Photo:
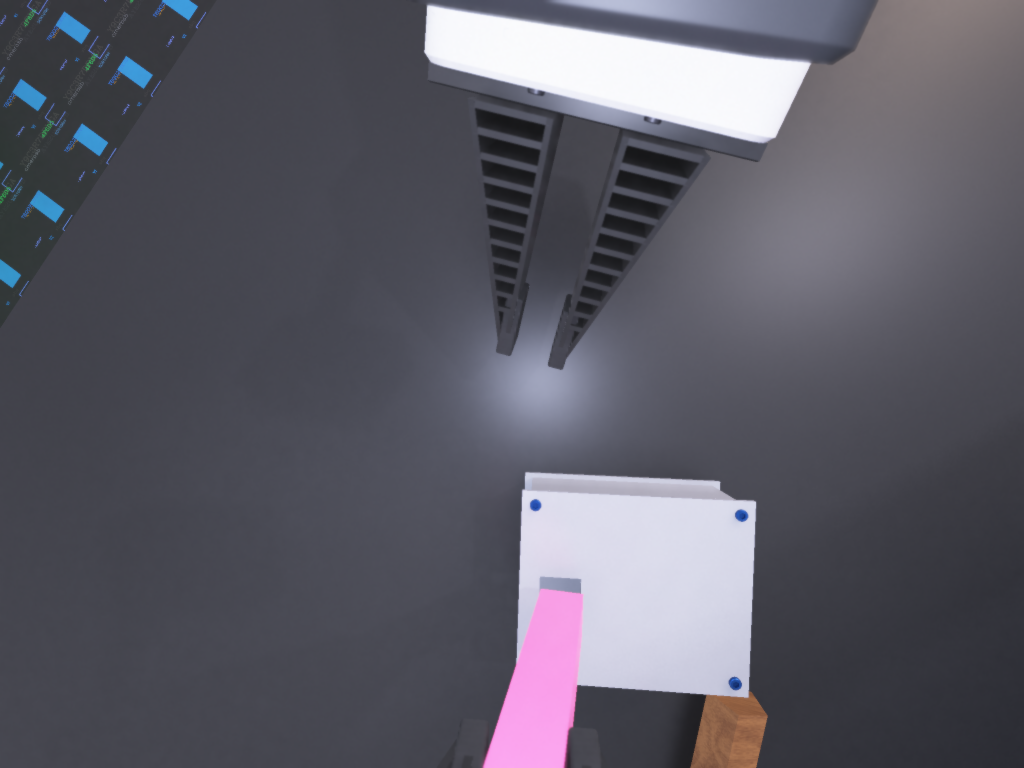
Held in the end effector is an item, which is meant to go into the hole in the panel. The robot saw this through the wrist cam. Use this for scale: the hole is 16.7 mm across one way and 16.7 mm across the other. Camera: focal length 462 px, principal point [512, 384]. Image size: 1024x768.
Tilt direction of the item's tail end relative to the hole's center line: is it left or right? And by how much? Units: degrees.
8.1 degrees left
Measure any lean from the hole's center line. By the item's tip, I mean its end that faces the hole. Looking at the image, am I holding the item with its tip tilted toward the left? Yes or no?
No
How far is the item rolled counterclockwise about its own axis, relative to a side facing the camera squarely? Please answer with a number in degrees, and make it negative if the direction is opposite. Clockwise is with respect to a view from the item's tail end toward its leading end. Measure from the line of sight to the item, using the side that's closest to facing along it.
9.1
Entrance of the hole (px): [559, 598]
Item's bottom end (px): [561, 612]
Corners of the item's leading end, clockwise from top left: [541, 588], [583, 594], [581, 636], [539, 630]
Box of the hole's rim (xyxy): [538, 576, 581, 620]
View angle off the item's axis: 26.9 degrees
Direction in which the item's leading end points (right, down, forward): [0.20, 0.00, 0.98]
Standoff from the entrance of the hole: 11.0 mm
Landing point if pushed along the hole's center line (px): [560, 598]
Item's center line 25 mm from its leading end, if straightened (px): [564, 651]
